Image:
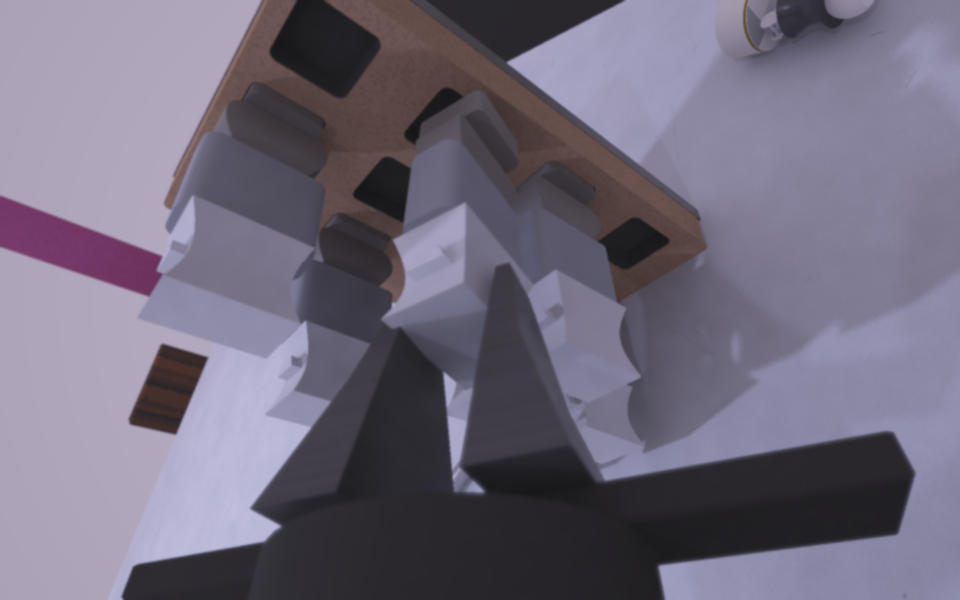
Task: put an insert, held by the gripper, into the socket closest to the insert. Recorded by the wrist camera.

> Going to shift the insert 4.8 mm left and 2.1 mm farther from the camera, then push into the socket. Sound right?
No. Tilt the insert's rear end 6 degrees farther from the camera, pivoting on its tip. Twist it 18 degrees counterclockwise, as seen from its rear end. Then make that move, and push it straight in.
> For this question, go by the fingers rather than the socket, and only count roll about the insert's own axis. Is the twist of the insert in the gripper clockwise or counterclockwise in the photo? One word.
counterclockwise
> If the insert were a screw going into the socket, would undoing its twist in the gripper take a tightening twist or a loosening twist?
It would take a tightening twist of 9 degrees.
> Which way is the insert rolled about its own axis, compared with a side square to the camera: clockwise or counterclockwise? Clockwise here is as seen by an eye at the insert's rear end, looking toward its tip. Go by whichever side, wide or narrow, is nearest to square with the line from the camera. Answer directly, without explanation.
counterclockwise
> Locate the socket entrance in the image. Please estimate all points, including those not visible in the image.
(452,131)
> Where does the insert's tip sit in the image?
(469,133)
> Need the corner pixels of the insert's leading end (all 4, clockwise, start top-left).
(420,123), (479,87), (517,142), (459,173)
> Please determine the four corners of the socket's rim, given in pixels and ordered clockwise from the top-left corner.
(445,85), (504,126), (459,170), (401,136)
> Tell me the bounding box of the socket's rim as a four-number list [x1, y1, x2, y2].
[401, 85, 504, 170]
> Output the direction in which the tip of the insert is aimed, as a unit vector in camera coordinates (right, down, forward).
[0.00, -0.74, 0.67]
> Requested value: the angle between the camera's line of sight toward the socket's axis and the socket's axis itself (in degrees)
37
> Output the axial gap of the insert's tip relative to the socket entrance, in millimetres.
3.9
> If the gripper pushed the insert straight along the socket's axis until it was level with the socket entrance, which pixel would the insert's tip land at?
(469,125)
